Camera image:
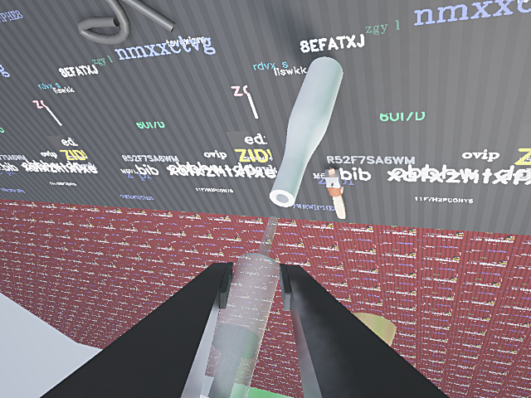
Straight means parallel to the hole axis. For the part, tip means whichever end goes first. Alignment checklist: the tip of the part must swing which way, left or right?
right
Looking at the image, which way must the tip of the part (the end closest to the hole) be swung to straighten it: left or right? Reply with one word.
right
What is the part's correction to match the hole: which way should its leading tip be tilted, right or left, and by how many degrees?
Right, 2 degrees
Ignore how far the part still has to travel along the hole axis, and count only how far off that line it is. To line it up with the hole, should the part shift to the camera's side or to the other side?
the other side
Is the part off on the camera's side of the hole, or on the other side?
the camera's side
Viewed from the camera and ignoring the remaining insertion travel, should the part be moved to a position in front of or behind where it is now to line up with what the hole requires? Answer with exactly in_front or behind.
behind
